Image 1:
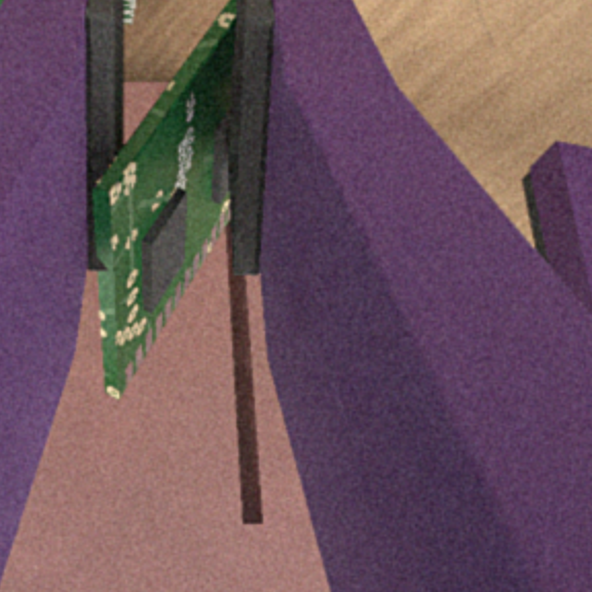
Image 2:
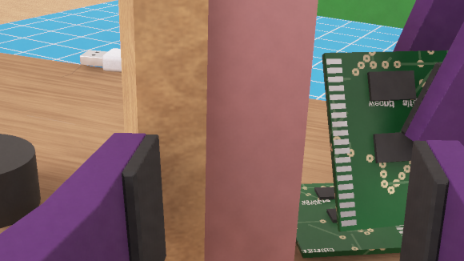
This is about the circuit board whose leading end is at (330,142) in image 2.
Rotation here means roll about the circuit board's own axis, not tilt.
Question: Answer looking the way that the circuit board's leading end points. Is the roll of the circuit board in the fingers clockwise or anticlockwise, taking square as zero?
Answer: clockwise
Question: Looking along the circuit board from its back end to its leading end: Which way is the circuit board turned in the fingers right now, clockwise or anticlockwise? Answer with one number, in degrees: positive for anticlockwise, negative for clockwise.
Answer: -27
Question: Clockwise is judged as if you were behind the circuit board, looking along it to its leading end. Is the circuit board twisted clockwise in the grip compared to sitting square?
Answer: yes
